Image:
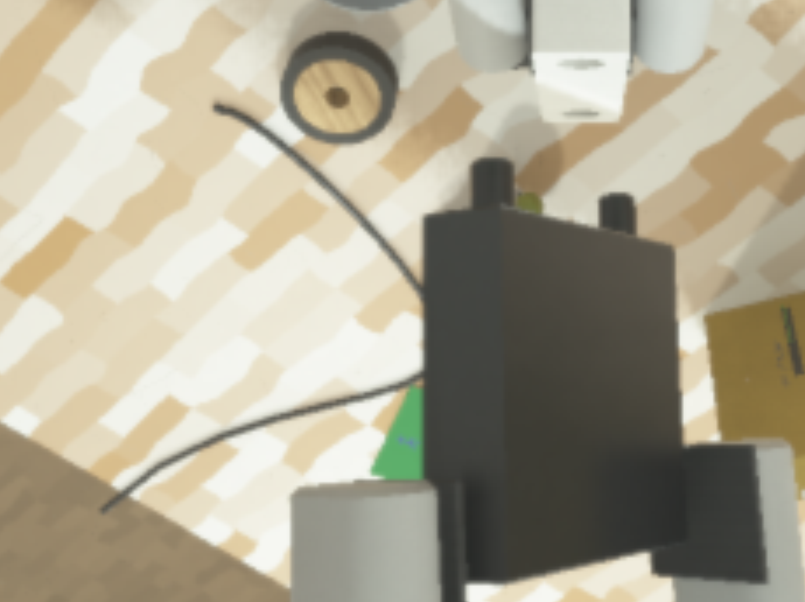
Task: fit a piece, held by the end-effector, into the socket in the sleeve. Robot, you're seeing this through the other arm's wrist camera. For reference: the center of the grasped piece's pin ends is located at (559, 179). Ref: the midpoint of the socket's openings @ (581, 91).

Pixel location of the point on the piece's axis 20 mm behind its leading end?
(563, 332)
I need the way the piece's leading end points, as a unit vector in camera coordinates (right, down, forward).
[-0.03, -0.97, 0.26]
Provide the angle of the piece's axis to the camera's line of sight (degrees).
80
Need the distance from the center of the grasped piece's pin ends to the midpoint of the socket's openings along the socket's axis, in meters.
0.0122
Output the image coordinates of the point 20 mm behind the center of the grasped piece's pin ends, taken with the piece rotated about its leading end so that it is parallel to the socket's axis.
(558, 332)
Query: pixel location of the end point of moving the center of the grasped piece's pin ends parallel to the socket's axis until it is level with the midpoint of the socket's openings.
(559, 89)
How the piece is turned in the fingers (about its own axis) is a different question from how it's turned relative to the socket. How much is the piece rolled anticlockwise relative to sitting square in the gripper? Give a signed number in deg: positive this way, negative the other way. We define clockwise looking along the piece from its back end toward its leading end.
-20
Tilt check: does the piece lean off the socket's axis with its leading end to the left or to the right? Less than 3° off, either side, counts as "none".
none
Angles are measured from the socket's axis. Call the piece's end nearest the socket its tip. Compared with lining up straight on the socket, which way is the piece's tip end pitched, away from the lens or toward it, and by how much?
Away from the lens, 2°
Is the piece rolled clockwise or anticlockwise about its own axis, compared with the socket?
Anticlockwise
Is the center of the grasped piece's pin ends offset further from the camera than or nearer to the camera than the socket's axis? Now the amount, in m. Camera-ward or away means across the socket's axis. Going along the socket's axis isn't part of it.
Hard to tell from this view: somewhere between 0.0070 m nearer and 0.0030 m further. I'd look again from closer, or from another side.
